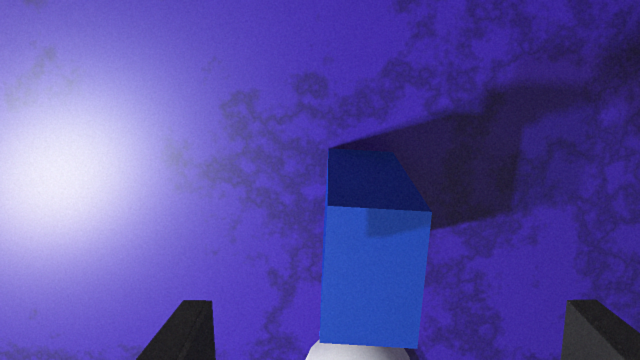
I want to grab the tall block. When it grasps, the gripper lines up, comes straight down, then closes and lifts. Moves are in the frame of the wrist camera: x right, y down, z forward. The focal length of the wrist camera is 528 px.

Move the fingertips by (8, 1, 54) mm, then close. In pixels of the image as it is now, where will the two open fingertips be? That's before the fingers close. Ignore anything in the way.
(280, 292) and (500, 292)

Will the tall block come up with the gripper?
No.
